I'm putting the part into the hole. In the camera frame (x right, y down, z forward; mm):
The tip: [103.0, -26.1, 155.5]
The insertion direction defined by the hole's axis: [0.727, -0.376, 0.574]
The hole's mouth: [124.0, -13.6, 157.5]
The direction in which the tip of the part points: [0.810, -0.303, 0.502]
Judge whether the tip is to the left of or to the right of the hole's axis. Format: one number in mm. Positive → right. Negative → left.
-18.2
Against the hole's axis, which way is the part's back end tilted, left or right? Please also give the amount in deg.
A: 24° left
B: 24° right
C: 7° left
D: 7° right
C
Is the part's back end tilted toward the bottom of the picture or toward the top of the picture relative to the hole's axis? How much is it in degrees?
up, 1°
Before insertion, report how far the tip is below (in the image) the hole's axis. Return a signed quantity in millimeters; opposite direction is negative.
-11.5
